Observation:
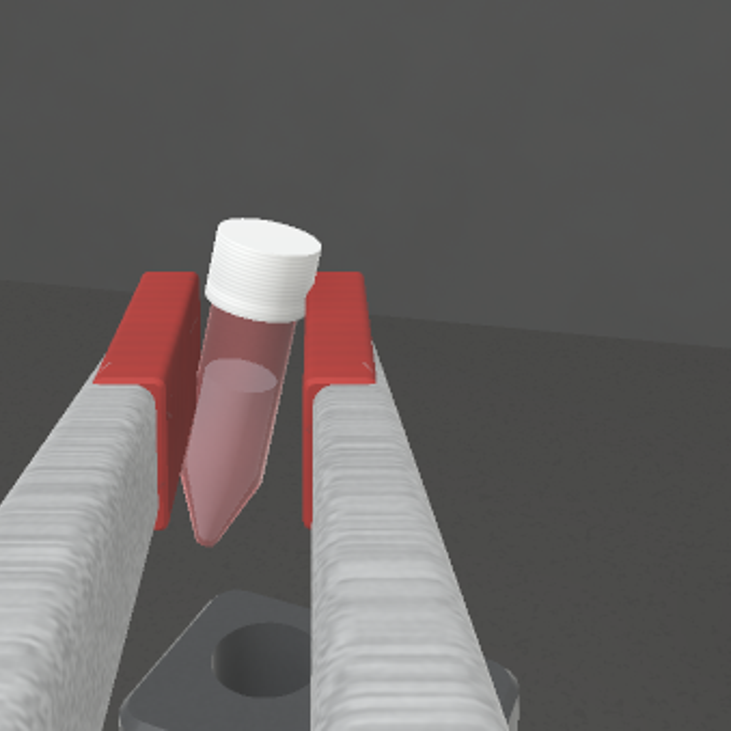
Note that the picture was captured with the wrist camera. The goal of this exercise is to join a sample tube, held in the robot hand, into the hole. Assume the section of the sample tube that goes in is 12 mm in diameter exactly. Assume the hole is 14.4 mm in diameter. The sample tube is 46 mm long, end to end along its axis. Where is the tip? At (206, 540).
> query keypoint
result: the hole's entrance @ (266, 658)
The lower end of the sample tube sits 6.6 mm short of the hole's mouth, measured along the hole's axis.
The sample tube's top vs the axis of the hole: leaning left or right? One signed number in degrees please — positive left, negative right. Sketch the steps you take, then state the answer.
Tip at (206, 540)
30 mm back along its center line: (247, 345)
If it were straight, that would be at (202, 340)
The difference has a component of 44.4 px right
At about 7.26 px/mm, that's 44.4 / 7.26 = 6.1 mm
Its top leans asin(6.1 / 30) = 12° that way, so its tip points left
Answer: -12
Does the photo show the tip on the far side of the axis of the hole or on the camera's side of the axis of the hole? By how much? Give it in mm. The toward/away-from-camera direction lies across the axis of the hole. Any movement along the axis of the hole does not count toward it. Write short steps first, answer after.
Tip at (206, 540), hole at (266, 658)
Gap along the axis ≈ 6.6 mm
Pushed straight in, it lands at (207, 582)
Its miss has a component of 78.6 px away from the camera
Scale that way ≈ 4.7 px/mm
Offset = 78.6 / 4.7 = 16.7 mm
Answer: Far side, 16.7 mm
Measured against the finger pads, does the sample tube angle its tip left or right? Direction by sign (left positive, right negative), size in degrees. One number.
12
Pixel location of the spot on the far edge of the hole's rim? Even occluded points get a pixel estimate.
(264, 622)
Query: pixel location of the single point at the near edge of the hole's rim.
(269, 697)
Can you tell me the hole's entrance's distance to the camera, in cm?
16.0 cm
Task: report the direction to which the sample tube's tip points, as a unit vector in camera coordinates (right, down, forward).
[-0.20, 0.97, 0.16]
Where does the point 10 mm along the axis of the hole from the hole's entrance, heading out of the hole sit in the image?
(266, 587)
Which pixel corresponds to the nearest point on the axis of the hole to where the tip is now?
(266, 612)
